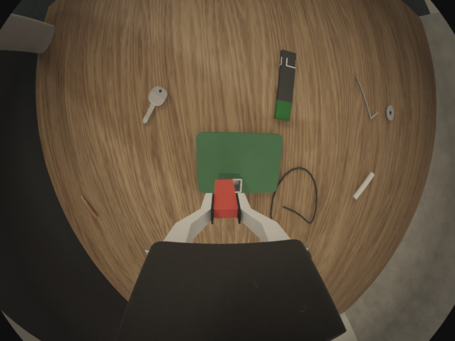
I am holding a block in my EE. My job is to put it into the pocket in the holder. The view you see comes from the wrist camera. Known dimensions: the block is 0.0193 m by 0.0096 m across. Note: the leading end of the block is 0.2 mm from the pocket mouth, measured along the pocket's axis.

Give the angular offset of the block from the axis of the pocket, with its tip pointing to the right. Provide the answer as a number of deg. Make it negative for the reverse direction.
0
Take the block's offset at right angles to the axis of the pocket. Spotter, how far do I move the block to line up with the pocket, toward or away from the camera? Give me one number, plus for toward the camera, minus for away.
-4.1 mm
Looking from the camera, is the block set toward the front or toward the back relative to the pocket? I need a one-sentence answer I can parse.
It is set toward the front.
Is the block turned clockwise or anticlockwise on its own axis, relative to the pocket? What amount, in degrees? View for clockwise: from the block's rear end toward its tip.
0 degrees
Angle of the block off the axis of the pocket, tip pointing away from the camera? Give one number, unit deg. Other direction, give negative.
0
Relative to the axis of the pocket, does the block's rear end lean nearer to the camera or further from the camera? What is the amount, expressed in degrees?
0 degrees
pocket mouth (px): (229, 186)
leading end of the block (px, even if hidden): (223, 183)
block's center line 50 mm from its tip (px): (225, 207)
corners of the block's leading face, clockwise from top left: (215, 179), (232, 179), (232, 186), (215, 186)
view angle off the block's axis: 24 degrees
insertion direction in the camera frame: [-0.03, -0.34, 0.94]
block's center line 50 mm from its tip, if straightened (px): (225, 207)
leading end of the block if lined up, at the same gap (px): (229, 186)
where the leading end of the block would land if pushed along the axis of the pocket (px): (223, 183)
